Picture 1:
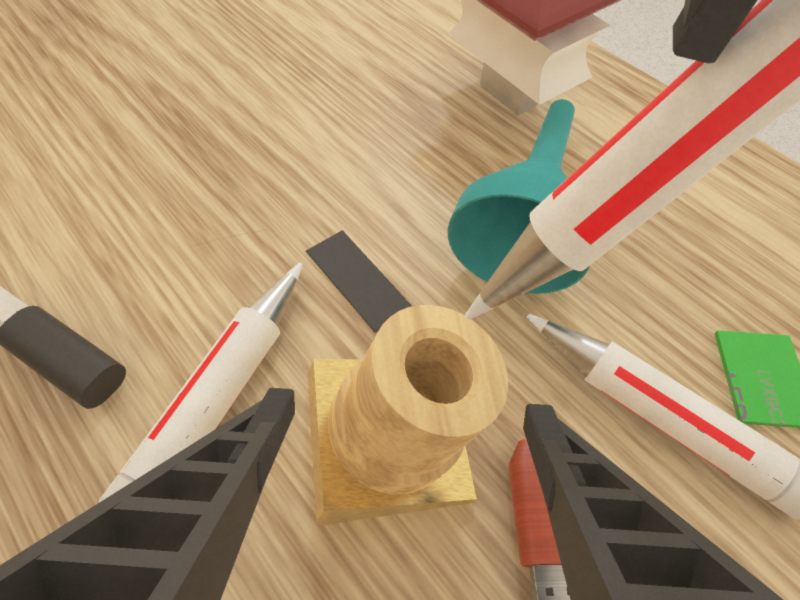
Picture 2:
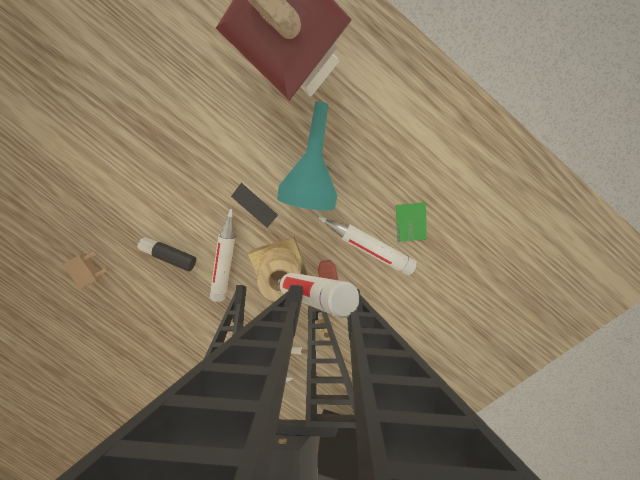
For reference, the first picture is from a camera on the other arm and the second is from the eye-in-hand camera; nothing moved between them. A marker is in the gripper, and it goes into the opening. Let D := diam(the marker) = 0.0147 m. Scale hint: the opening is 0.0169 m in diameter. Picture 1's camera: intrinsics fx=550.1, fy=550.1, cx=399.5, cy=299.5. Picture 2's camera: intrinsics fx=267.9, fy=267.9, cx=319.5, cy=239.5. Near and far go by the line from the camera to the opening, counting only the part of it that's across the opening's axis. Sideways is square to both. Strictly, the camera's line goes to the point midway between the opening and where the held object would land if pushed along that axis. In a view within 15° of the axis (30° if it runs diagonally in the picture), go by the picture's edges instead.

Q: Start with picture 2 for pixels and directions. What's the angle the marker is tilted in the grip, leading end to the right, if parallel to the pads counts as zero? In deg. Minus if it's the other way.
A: -27
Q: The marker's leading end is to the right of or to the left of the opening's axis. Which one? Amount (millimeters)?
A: left, 0.3 mm
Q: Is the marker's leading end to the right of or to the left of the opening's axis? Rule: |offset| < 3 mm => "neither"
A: neither
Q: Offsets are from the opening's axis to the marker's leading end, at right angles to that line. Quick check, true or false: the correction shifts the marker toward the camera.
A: False
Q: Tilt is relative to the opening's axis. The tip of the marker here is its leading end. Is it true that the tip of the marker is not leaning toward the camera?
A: Yes
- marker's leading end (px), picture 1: x=467, y=316
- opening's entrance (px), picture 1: x=442, y=366
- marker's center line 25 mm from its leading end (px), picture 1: x=555, y=242
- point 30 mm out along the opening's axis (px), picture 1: x=500, y=293
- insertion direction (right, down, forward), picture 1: [-0.30, 0.54, 0.78]
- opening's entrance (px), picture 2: x=279, y=281
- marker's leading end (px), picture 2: x=279, y=281
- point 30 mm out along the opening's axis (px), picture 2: x=279, y=296
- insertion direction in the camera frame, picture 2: [-0.15, -0.18, 0.97]
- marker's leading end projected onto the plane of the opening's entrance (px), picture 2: x=279, y=275
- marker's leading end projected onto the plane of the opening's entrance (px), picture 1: x=443, y=347
